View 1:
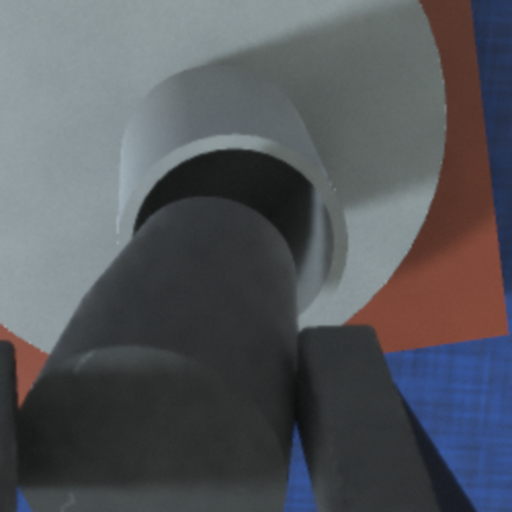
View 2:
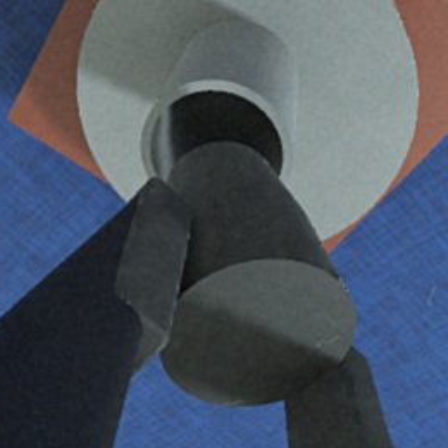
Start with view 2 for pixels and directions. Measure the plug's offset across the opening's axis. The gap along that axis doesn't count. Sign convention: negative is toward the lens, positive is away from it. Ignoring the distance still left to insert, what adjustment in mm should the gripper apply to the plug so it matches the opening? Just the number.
-1.8

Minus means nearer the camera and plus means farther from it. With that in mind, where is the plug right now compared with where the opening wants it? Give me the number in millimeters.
+1.8 mm

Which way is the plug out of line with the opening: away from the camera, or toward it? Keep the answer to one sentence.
It is out of line away from the camera.

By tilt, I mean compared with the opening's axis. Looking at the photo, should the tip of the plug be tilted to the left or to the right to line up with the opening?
To the right.

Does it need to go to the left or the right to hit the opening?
left

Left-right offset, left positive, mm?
-2.6 mm

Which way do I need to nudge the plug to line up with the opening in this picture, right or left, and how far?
Left, 2.6 mm
